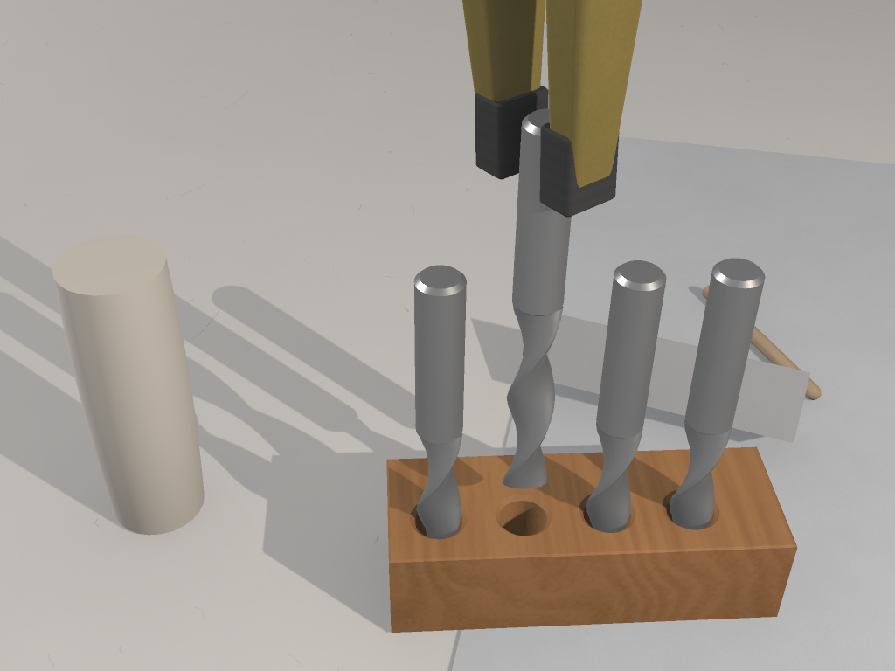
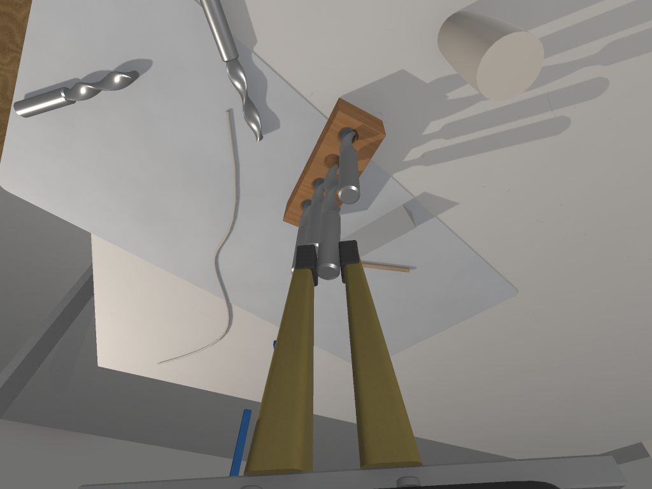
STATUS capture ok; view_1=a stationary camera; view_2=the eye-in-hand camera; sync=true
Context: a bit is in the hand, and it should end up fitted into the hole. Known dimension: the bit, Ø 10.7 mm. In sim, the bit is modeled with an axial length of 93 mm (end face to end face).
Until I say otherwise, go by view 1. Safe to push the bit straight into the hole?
Yes. It's lined up and straight, so guide it straight in.
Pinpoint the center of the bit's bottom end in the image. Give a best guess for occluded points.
x=524, y=481
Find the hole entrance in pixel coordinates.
x=523, y=514
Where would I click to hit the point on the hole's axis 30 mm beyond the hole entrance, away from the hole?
x=530, y=421
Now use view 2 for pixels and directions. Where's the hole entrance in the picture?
x=333, y=163
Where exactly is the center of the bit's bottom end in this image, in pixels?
x=333, y=170
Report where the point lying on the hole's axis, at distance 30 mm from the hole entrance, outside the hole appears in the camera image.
x=332, y=185
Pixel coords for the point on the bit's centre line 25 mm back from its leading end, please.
x=332, y=190
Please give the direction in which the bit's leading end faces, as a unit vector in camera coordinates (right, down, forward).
[0.04, -0.66, 0.75]
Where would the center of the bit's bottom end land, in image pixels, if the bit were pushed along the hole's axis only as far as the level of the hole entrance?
x=333, y=162
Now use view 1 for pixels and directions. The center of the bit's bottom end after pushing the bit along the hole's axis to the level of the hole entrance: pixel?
x=522, y=515
